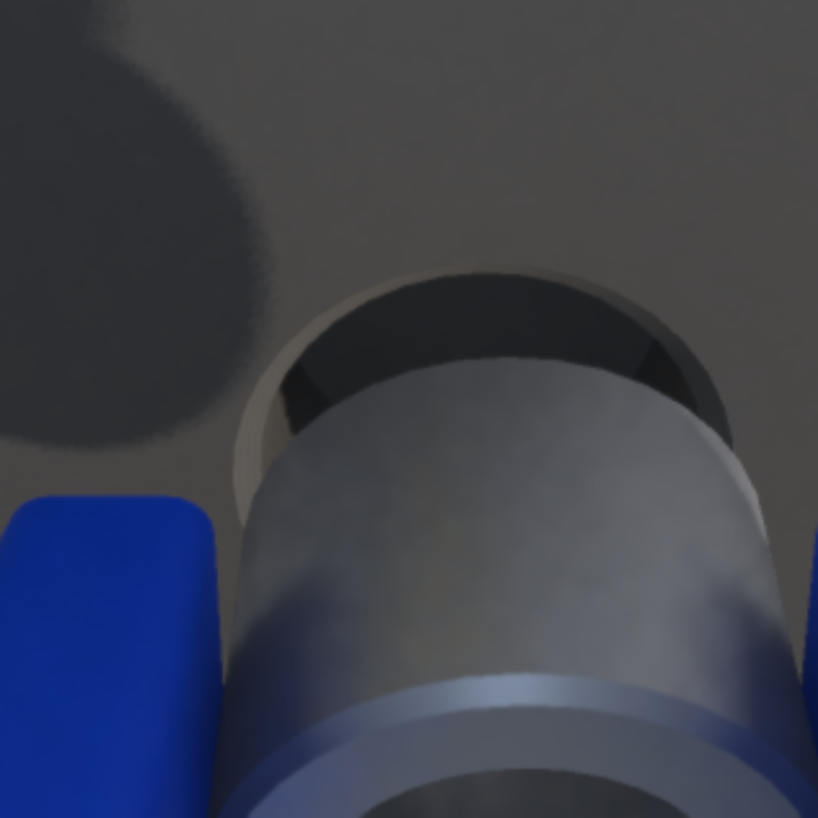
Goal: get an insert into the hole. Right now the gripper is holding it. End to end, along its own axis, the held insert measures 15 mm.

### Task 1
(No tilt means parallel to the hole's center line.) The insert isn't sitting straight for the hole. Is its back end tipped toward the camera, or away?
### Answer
Away
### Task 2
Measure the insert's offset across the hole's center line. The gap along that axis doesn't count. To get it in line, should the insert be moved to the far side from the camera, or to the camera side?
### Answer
To the far side from the camera, 5.0 mm.
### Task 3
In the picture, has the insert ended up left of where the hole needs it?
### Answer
No
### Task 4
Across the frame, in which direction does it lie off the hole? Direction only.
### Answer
right
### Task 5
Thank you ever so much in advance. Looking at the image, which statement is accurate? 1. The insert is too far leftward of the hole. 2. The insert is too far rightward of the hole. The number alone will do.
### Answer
2
